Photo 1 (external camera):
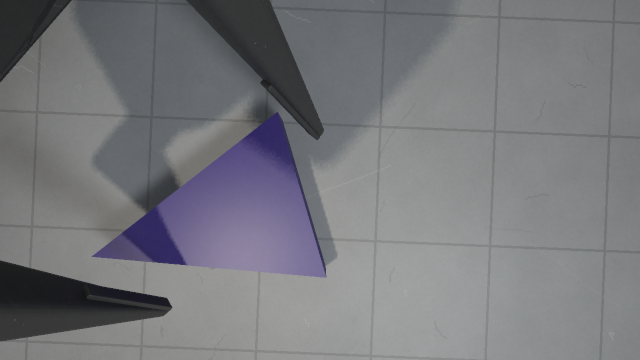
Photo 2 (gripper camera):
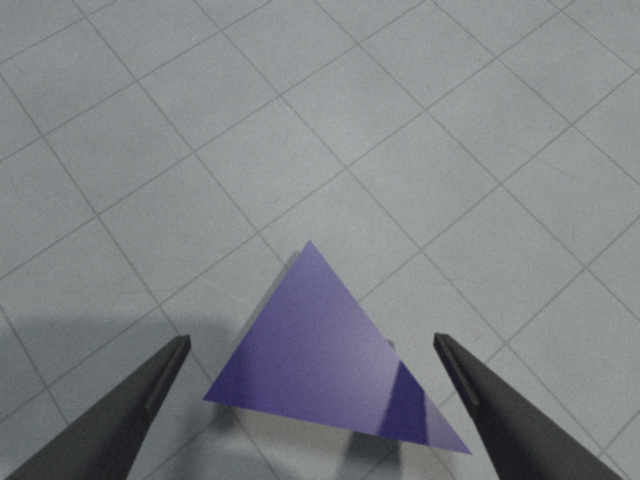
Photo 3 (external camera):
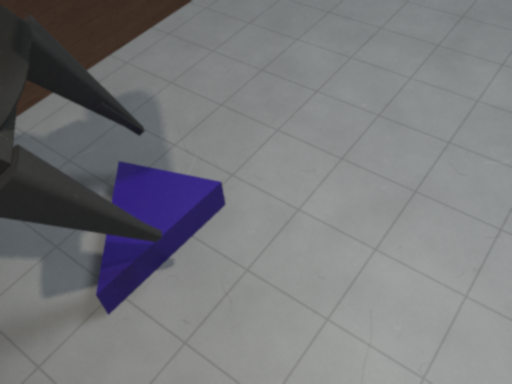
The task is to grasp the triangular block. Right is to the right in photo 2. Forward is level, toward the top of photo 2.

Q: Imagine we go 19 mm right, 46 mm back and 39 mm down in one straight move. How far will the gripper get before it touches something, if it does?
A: About 28 mm
